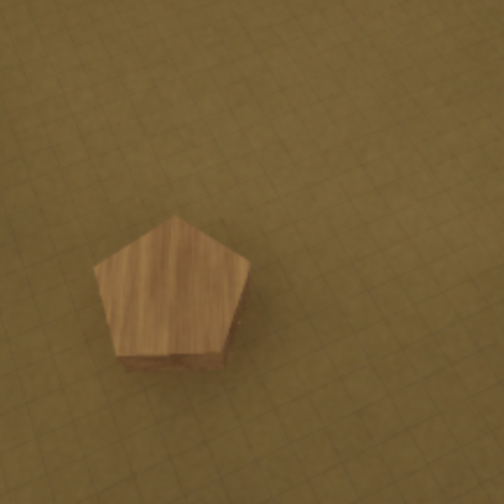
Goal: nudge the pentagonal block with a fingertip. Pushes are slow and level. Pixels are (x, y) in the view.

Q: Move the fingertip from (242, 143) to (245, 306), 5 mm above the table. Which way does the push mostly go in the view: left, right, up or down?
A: down

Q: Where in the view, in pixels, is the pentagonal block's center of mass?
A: (175, 298)

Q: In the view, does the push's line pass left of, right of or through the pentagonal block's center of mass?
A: Right of it

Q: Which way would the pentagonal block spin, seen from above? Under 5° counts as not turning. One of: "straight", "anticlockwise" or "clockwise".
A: clockwise
